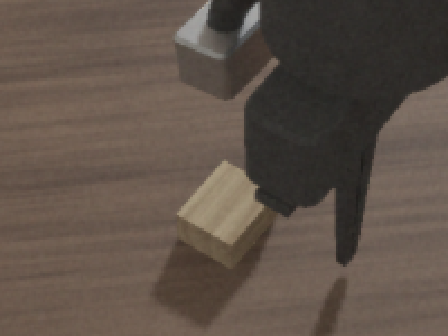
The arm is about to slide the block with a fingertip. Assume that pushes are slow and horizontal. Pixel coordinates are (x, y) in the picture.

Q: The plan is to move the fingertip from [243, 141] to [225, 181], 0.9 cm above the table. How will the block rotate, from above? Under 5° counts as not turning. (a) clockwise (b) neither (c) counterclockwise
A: c
